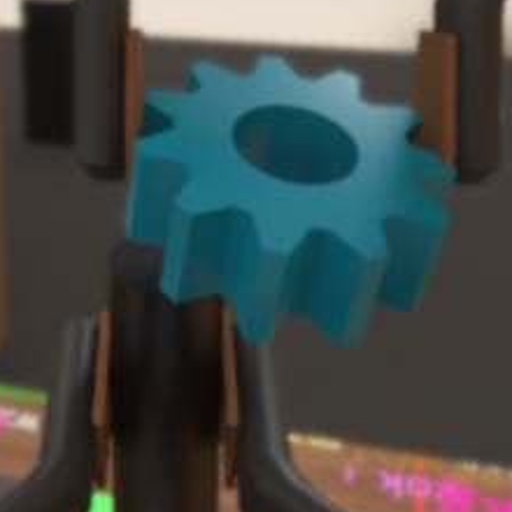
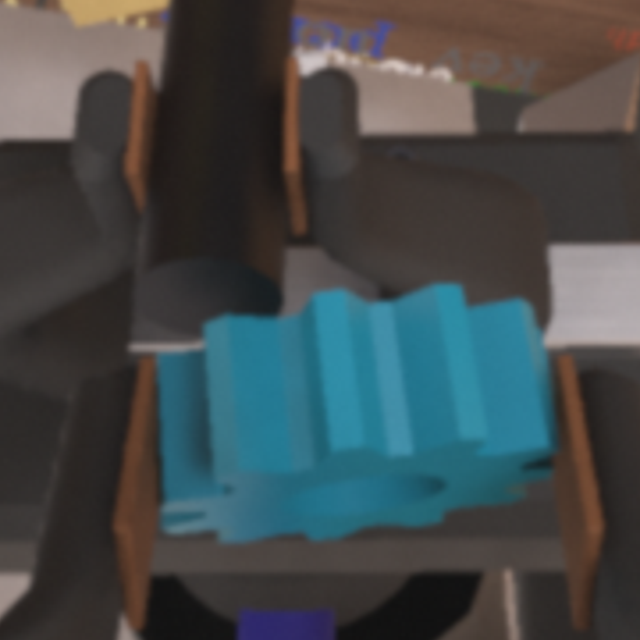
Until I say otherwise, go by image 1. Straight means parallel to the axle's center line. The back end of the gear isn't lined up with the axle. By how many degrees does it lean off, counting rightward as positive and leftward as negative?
+8°

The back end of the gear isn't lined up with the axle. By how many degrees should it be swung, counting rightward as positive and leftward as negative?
-8°

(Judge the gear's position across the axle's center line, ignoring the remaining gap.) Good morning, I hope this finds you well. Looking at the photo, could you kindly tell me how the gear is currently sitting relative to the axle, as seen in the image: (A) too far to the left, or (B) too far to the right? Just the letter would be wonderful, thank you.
B

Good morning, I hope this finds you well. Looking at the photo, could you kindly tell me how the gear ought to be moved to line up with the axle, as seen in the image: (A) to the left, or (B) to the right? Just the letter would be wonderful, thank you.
A

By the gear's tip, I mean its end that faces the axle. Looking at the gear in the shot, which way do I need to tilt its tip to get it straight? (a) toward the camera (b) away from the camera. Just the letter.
a

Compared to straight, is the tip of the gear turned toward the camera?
No

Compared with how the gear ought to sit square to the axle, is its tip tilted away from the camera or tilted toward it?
Away from the camera
